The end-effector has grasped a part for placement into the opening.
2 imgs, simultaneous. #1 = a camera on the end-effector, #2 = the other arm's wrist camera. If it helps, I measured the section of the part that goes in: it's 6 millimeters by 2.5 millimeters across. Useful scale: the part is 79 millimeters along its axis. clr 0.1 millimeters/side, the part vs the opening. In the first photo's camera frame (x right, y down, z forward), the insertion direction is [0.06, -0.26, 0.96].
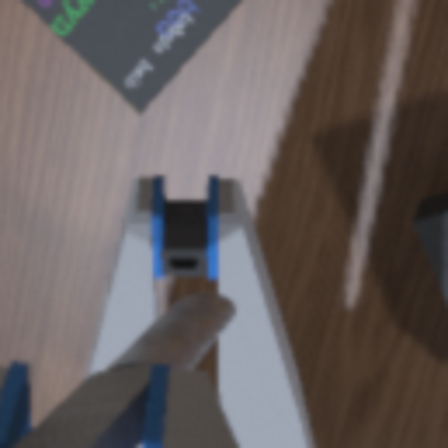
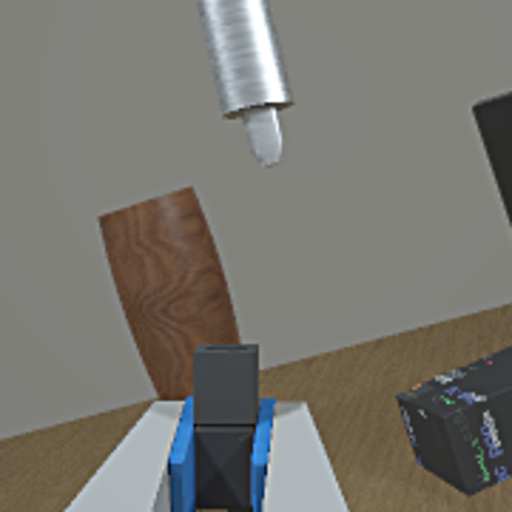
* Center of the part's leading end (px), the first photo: (215, 298)
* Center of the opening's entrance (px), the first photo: (183, 262)
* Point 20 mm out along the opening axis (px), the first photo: (180, 316)
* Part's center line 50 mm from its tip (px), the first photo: (124, 396)
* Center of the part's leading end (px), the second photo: (272, 165)
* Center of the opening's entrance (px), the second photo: (226, 348)
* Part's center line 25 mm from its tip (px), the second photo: (238, 25)
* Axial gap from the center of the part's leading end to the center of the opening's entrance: 27.7 mm
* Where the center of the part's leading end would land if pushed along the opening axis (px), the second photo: (273, 335)
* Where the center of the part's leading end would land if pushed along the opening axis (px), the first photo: (215, 225)

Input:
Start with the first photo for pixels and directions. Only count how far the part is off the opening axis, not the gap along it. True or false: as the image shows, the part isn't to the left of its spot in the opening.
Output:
True

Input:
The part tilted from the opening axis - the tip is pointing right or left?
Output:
Right

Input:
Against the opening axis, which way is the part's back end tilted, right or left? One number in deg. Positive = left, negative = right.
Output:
+14.5

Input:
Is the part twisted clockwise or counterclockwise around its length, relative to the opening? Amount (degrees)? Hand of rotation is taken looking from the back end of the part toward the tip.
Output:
Unclear from this view: probably between 7.0° counterclockwise and 38.0° counterclockwise. A closer look or another angle would help.

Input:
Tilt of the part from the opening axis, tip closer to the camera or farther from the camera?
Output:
Farther

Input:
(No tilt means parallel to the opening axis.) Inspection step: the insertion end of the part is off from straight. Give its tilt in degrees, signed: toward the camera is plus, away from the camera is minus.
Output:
-14.4°

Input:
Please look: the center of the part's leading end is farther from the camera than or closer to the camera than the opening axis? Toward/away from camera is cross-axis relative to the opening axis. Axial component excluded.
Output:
Closer

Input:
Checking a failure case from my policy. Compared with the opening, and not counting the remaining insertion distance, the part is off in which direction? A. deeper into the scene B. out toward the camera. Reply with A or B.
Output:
B
